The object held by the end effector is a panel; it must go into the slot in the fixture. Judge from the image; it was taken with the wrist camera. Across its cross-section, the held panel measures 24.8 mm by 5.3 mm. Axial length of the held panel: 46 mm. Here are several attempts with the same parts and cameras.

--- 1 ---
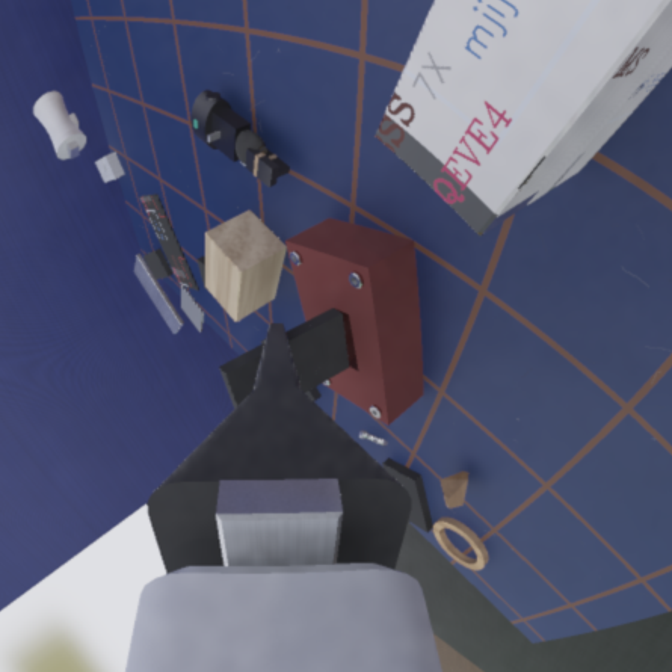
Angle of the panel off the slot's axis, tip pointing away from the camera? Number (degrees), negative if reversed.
-4

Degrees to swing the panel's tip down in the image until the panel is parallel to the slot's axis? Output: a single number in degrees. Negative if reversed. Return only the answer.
-6

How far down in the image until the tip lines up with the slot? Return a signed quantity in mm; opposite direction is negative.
1.9

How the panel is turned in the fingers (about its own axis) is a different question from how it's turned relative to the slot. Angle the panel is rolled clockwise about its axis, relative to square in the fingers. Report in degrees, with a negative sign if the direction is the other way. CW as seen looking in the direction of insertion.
4

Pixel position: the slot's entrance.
(347, 341)

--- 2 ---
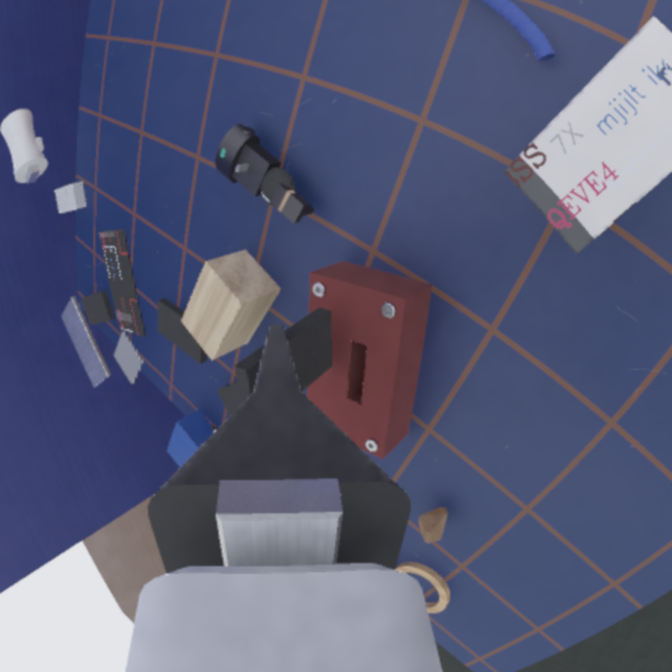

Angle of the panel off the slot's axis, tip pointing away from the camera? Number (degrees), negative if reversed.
-3

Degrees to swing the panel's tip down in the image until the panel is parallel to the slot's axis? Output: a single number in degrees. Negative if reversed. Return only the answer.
6

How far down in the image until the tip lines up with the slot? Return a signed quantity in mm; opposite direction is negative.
18.0

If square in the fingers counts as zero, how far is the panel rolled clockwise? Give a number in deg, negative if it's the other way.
0

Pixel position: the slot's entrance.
(356, 373)
